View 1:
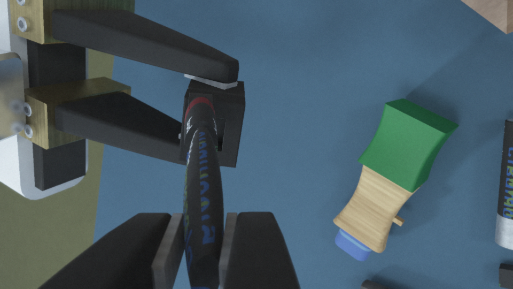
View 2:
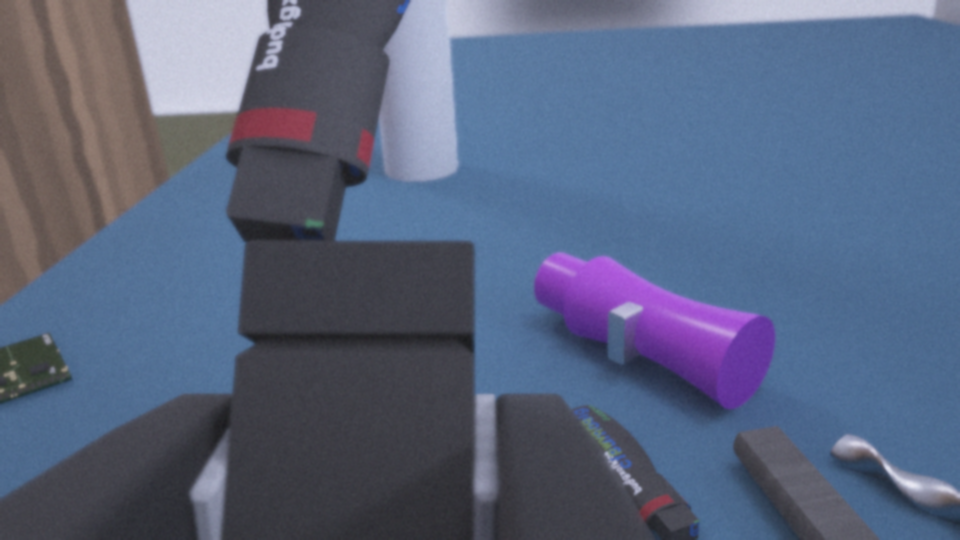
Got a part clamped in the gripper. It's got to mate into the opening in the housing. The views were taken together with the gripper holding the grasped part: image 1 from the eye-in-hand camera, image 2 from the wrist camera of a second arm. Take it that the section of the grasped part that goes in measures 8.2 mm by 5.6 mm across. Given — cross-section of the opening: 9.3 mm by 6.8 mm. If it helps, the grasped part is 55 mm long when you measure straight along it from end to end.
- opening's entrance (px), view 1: (211,134)
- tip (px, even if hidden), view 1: (199,107)
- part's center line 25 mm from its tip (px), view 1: (201,162)
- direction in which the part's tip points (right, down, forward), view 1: [-0.13, -0.52, 0.85]
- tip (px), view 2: (280,235)
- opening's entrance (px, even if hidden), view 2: (372,265)
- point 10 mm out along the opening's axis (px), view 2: (376,162)
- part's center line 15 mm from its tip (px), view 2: (315,89)
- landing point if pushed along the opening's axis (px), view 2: (279,254)
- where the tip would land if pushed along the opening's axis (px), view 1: (200,105)
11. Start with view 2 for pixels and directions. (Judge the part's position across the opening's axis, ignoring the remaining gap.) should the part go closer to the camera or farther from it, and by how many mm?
farther from the camera, 2.1 mm
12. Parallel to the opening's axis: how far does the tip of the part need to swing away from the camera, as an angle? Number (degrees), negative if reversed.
5
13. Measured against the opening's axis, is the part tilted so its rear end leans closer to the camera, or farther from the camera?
farther
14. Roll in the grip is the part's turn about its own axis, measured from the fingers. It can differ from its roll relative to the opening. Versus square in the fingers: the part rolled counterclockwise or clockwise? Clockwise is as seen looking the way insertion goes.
clockwise
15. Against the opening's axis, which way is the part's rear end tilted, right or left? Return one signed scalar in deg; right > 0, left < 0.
8
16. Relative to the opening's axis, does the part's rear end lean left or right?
right
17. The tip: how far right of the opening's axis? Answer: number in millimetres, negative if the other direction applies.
-8.1
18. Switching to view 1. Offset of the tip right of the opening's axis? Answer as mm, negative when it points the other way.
-4.2
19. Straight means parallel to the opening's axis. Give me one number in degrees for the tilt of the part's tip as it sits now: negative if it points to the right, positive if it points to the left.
+7°
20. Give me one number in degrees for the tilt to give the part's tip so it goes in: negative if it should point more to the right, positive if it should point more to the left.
-7°
